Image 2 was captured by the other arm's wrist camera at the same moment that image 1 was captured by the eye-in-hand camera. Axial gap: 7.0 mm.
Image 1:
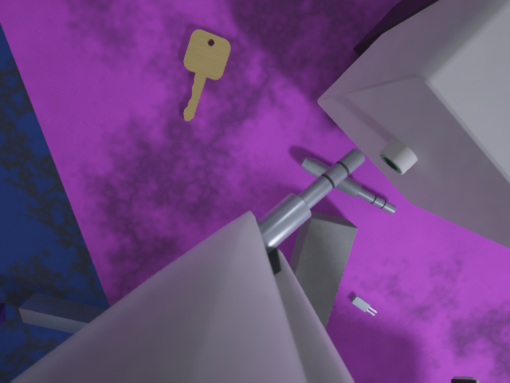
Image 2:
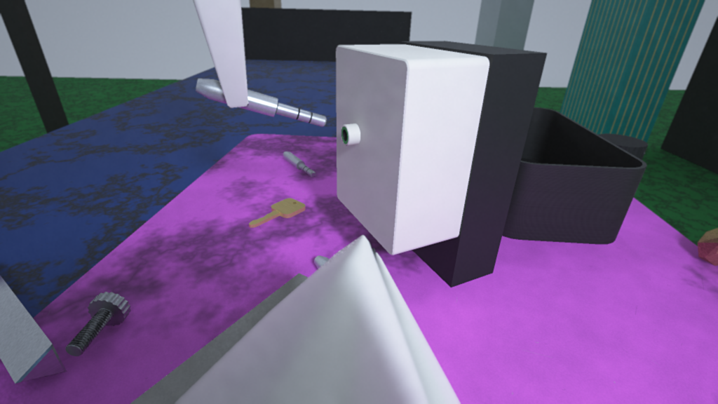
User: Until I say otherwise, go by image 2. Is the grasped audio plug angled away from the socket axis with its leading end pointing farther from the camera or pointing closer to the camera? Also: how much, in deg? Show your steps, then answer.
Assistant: If it were straight, the grasped audio plug would be seen about 70° from end-on
It's seen about 75° from end-on
Its rear end leans 75 - 70 = 5° farther from the camera, so its leading end points closer to the camera
Answer: closer, 5°

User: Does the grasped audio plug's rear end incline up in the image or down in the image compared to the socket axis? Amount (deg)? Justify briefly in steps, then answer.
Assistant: Leading end at [325, 121]
50 mm back along its center line: [238, 97]
If it were straight, that would be at [239, 130]
The difference has a component of 34.2 px up in the image
At about 1.91 px/mm, that's 34.2 / 1.91 = 17.9 mm
Its rear end leans asin(17.9 / 50) = 21° that way, so its leading end points down in the image
Answer: up, 21°

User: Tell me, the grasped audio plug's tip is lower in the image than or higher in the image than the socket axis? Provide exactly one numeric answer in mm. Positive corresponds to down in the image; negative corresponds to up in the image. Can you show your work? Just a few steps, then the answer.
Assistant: Leading end at [325, 121], socket at [344, 135]
Gap along the axis ≈ 7.0 mm
Pushed straight in, it lands at [336, 120]
Its miss has a component of 15.4 px up in the image
Scale that way ≈ 1.72 px/mm
Offset = 15.4 / 1.72 = 9.0 mm
Answer: -9.0

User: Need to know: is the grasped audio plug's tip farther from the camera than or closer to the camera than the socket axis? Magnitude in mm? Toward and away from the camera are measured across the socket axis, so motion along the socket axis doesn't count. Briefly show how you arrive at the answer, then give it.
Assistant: Image 2: leading end at [325, 121], socket at [344, 135]
Image 1: leading end at [359, 153], socket at [390, 163]
Let g be the gap along the axis, d the offset away from image 2's camera, and s the offset downward in image 2
s ≈ -8.9 mm
In image 2 it looks 10.6 mm out along the axis: 0.92 g + 0.39 d + 0.01 s = 10.6
In image 1 it looks -10.0 mm across the axis (down is positive): -1.0 d - 0.09 s = -10.0
Solving: g = 7.0 mm, d = 10.8 mm
Answer: farther, 10.8 mm
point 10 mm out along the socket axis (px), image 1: [371, 182]
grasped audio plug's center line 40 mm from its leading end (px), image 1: [278, 223]
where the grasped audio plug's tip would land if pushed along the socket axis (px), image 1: [373, 140]
